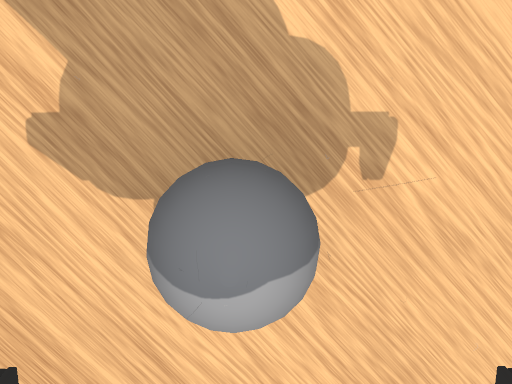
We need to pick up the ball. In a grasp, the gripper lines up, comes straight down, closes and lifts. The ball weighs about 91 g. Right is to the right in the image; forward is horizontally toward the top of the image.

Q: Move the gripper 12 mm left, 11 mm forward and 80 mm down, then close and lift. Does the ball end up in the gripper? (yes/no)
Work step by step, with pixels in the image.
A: Open fingertips: (82, 226) and (366, 225)
Their height above the table: 38 mm
Way in: clear.
The fingers overlap it by 27 mm from their tips.
Width at the pads: 62 mm
Once gripped, the pads press on it about 15° from head-on.
Weight: about 91 g
Center of mass: (233, 244), 9 mm horizontally from the middle of where it's gripped
The pads can hold that.
Answer: yes

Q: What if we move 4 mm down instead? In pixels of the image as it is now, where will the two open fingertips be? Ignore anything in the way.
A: (27, 367) and (485, 367)
